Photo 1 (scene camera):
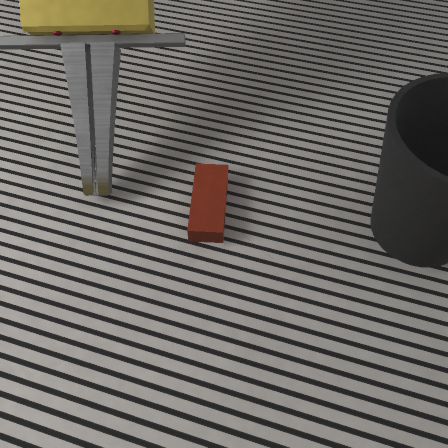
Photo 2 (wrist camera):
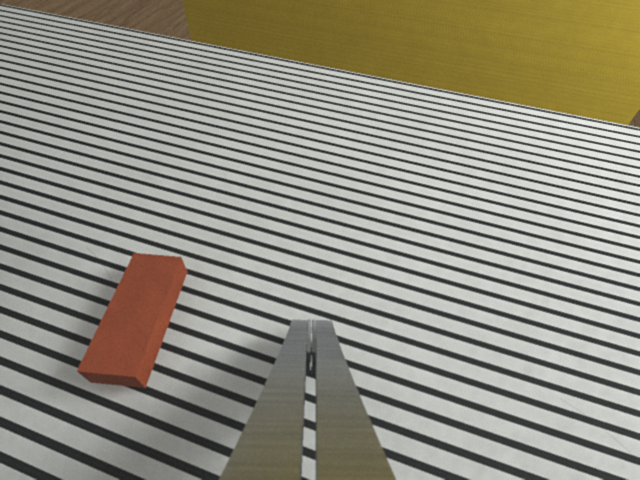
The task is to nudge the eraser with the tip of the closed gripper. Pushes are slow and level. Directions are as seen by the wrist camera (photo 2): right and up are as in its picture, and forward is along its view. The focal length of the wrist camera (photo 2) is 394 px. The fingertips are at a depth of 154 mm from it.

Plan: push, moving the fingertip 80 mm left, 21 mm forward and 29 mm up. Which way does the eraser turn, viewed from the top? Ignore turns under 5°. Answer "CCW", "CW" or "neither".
CCW
